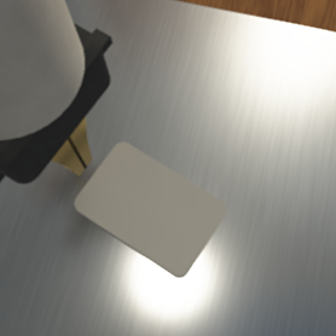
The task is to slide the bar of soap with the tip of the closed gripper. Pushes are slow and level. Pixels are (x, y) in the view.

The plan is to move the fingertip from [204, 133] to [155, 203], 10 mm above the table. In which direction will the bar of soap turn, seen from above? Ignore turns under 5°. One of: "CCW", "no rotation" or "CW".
no rotation
